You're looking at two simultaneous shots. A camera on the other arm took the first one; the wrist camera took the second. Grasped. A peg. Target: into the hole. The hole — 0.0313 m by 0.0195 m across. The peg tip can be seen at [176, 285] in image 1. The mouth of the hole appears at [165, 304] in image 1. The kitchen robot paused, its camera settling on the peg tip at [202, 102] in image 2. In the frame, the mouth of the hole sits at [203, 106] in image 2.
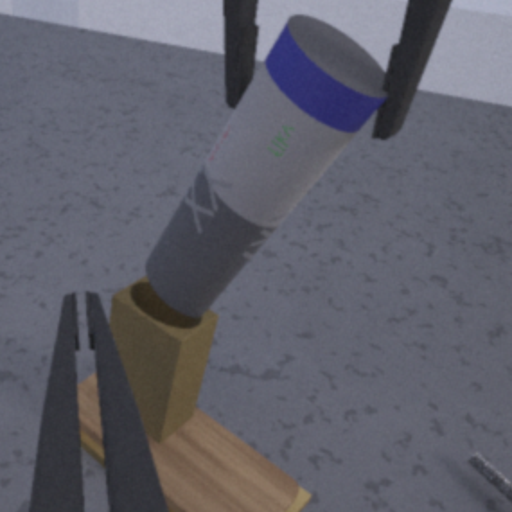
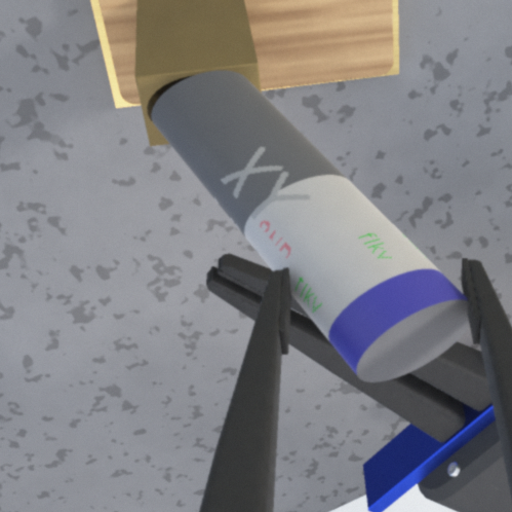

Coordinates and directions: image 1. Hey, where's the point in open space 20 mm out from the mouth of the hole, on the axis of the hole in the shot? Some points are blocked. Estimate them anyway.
[172, 261]
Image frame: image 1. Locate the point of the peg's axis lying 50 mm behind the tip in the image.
[235, 201]
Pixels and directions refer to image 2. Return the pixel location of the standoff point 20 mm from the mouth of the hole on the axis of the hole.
[206, 141]
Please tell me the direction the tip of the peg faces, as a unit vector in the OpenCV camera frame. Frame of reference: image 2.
[-0.54, -0.58, 0.61]
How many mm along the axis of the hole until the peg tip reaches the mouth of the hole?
7 mm
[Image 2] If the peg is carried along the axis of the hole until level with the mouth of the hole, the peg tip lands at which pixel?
[201, 91]
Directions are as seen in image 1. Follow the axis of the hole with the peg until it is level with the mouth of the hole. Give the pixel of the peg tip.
[173, 299]
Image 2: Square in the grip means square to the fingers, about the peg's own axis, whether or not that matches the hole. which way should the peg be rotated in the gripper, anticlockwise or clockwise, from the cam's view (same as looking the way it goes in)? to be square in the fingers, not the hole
anticlockwise
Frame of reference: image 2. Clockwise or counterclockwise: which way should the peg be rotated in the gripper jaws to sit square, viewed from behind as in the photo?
Counterclockwise
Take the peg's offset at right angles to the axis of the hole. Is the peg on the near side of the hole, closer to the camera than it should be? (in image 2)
Yes
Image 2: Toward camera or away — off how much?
5 mm toward the camera.
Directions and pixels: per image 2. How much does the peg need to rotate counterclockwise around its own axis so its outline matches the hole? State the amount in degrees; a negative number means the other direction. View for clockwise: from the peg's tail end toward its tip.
0
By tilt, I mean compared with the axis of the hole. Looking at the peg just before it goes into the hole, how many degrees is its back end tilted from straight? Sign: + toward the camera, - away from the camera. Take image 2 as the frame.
-4°
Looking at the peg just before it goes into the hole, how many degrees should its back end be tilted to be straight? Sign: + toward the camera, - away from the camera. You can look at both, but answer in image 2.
+4°
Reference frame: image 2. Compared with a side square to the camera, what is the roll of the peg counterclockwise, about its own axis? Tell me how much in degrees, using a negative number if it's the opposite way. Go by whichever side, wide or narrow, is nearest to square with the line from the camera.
-29
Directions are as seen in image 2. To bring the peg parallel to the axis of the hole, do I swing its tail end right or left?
Left
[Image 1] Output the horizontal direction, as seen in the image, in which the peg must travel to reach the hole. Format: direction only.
left
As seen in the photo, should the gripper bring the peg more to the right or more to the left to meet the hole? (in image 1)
It should bring it more to the left.
